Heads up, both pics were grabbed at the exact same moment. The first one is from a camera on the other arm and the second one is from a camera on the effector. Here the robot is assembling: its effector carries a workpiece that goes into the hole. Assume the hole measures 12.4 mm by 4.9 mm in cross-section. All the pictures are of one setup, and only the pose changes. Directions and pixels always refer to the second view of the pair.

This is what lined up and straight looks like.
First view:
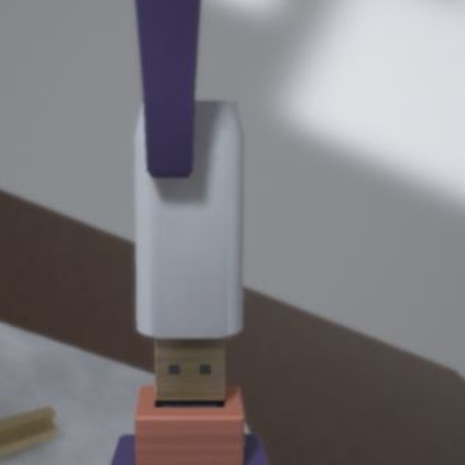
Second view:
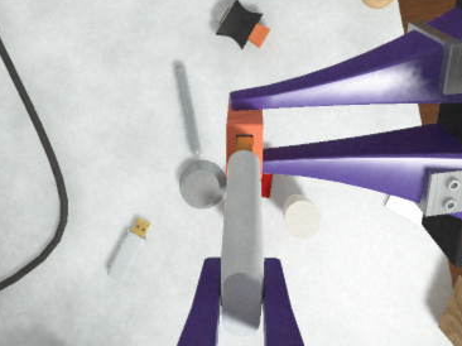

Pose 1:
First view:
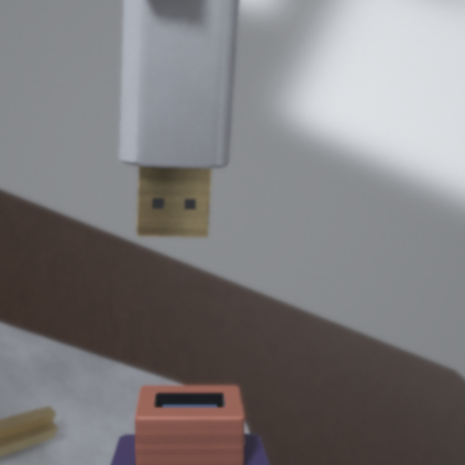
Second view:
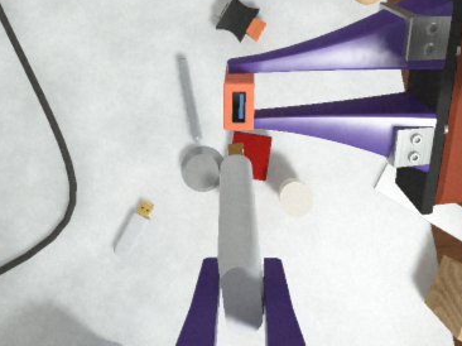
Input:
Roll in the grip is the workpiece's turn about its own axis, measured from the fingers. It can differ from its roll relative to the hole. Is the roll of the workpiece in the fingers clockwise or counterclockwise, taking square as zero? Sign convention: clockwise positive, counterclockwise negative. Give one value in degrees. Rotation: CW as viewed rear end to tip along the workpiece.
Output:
-6
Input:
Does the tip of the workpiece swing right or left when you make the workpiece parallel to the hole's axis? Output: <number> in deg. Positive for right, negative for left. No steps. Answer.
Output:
2
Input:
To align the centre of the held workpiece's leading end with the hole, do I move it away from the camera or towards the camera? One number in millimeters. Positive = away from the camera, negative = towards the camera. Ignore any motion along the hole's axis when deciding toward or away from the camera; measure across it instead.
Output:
-3.1
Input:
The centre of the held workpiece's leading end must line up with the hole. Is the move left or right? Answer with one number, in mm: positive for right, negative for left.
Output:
-0.2
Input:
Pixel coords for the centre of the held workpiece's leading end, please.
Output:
[237, 161]
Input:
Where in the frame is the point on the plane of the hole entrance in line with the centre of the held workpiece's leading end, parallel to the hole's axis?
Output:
[239, 115]

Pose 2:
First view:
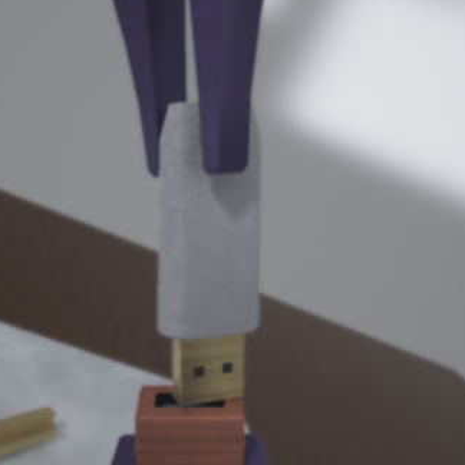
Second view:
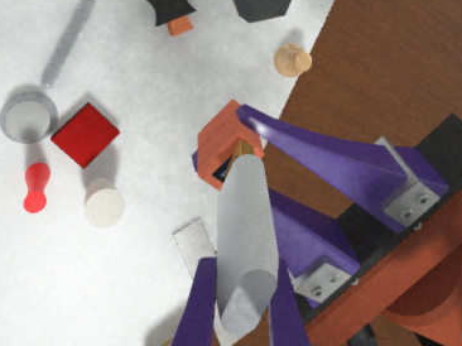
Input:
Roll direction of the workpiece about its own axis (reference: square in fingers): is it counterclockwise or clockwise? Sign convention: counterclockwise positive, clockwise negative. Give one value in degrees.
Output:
-22
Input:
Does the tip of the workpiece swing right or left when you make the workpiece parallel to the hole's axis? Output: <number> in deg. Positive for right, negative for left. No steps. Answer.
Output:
-3
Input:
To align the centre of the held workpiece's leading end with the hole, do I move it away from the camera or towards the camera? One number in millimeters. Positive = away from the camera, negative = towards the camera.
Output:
2.1
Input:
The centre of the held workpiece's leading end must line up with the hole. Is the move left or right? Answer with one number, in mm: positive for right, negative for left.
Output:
-2.5
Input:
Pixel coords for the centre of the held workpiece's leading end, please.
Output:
[238, 159]
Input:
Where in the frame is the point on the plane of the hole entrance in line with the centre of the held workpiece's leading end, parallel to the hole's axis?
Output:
[238, 158]

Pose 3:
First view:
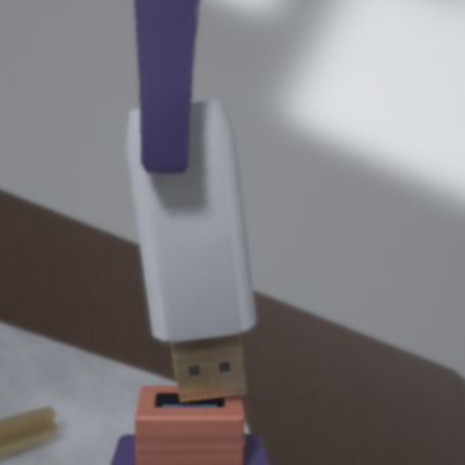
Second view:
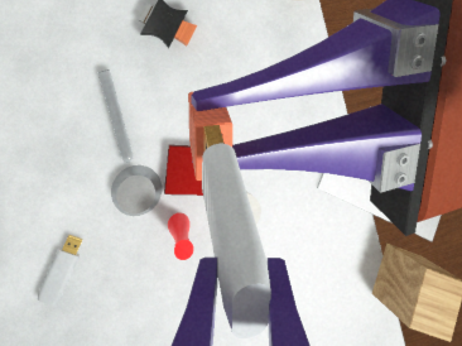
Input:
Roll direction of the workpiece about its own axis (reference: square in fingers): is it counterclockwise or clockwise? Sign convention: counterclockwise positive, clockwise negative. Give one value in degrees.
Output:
-2
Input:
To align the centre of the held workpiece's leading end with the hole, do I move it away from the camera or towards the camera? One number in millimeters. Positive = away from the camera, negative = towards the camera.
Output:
4.2
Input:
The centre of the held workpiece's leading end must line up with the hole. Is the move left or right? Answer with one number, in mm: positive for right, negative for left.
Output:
0.0
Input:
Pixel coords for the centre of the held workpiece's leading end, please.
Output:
[211, 142]
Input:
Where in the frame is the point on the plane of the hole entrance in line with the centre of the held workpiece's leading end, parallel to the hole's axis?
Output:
[211, 140]
